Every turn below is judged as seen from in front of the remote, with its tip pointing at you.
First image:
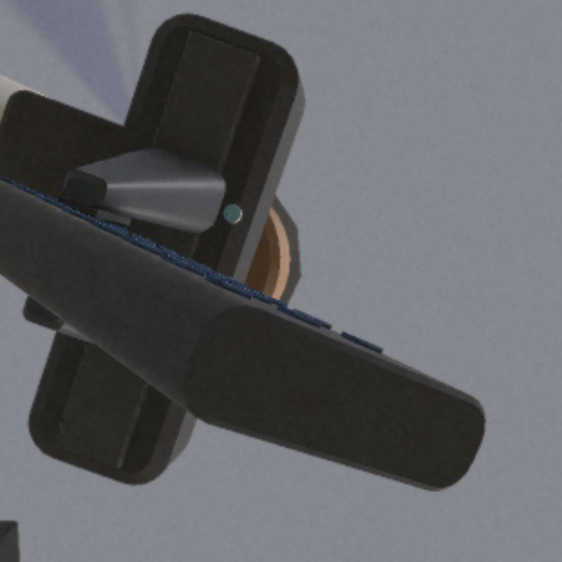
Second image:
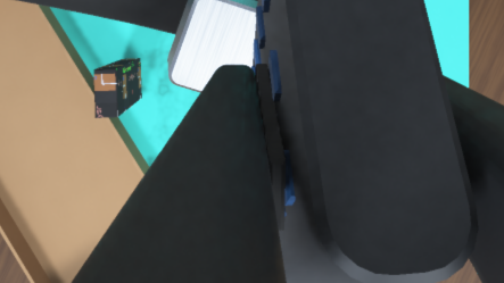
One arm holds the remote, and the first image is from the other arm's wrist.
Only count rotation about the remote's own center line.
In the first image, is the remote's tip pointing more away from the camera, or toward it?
Toward
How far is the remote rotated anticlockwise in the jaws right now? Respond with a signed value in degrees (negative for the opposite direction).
-5
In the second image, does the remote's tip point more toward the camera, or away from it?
Away
